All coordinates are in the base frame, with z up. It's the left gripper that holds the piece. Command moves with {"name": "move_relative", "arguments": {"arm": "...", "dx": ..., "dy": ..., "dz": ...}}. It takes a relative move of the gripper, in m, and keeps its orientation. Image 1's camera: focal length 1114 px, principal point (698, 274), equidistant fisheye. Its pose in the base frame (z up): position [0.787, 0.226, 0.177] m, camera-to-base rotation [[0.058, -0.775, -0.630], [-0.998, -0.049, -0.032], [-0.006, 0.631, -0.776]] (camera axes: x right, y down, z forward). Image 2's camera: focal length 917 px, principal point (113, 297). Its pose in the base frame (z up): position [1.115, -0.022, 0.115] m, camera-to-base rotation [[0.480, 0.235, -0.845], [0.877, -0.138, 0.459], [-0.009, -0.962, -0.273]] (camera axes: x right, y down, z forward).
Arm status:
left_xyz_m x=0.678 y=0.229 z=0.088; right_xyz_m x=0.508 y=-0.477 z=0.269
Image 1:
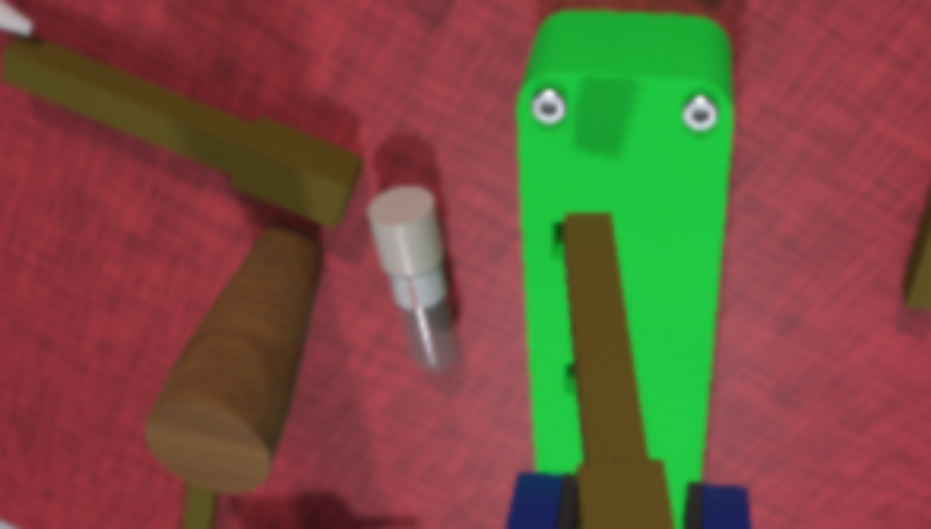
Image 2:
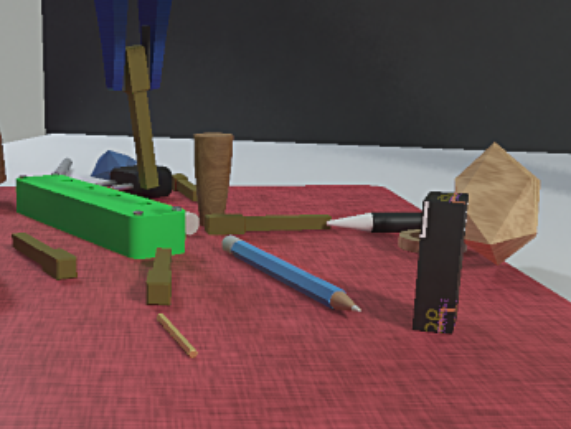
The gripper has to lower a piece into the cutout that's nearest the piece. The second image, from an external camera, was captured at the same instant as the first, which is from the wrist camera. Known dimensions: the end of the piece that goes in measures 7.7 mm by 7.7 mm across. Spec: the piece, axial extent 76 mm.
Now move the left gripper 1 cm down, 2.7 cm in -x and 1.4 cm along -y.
{"name": "move_relative", "arguments": {"arm": "left", "dx": -0.027, "dy": -0.014, "dz": -0.010}}
